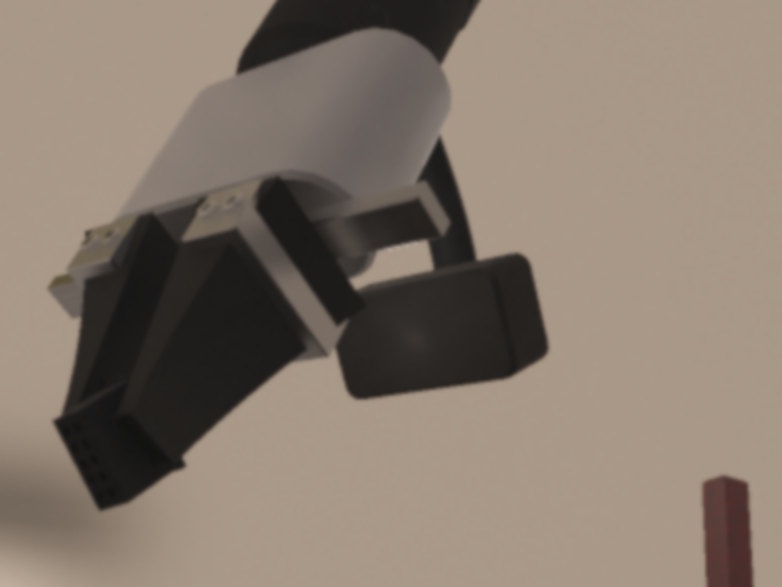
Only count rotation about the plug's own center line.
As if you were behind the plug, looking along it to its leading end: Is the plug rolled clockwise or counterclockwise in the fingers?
Clockwise
